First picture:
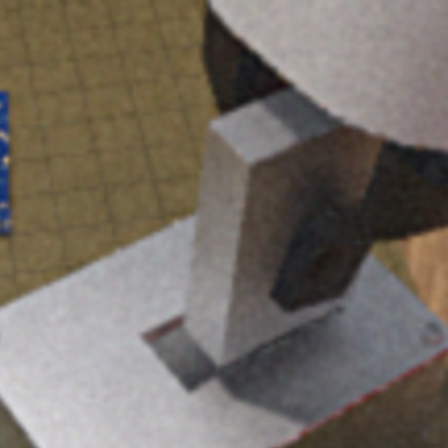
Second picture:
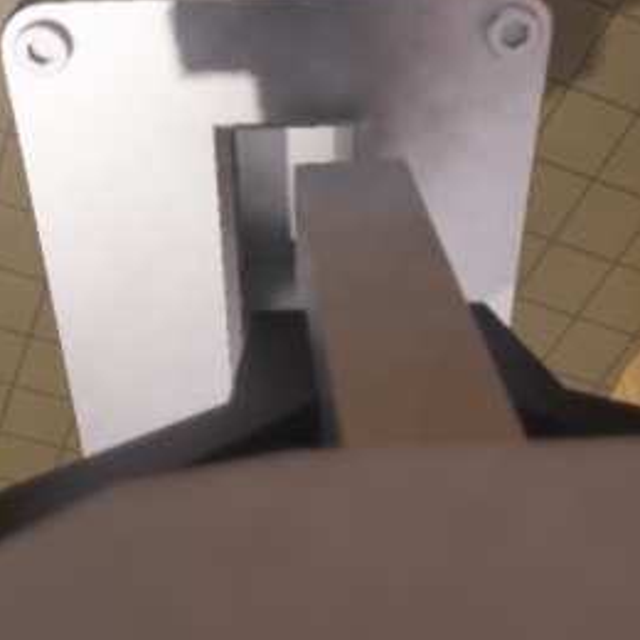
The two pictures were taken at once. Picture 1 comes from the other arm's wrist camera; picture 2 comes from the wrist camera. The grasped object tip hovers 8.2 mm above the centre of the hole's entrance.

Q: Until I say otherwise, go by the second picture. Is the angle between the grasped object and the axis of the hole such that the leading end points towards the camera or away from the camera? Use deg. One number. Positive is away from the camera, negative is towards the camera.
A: 2
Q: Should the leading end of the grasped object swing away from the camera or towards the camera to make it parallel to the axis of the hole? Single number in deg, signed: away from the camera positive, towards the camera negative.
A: -2
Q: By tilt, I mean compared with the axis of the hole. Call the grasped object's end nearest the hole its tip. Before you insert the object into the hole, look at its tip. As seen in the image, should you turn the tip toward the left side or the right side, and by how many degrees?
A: The right side, 2 degrees
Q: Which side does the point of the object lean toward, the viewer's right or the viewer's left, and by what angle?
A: The viewer's left, 2°
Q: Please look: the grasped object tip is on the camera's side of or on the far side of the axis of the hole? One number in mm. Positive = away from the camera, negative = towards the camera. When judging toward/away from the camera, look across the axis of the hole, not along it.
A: -1
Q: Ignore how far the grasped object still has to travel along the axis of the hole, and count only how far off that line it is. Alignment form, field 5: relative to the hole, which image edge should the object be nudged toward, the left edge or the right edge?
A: Left edge
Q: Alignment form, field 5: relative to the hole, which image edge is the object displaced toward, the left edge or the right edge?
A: Right edge
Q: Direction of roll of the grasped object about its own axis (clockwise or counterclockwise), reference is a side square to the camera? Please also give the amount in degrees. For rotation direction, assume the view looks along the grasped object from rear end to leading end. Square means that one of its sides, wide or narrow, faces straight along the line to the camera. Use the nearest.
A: Clockwise, 11 deg
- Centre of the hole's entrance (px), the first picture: (242, 322)
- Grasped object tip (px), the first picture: (269, 313)
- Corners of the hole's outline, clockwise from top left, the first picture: (150, 337), (290, 265), (332, 308), (191, 383)
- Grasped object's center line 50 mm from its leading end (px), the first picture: (300, 148)
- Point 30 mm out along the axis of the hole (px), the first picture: (251, 231)
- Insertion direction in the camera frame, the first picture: [0.02, 0.67, 0.74]
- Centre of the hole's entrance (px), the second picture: (294, 262)
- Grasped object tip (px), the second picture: (347, 286)
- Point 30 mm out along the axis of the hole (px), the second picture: (308, 429)
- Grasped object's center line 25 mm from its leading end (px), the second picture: (380, 431)
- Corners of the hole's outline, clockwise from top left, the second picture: (229, 138), (354, 133), (348, 367), (243, 372)
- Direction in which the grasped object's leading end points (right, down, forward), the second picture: [-0.06, -0.47, 0.88]
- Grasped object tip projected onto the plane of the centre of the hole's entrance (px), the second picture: (340, 249)
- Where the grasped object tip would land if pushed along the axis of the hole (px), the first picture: (266, 337)
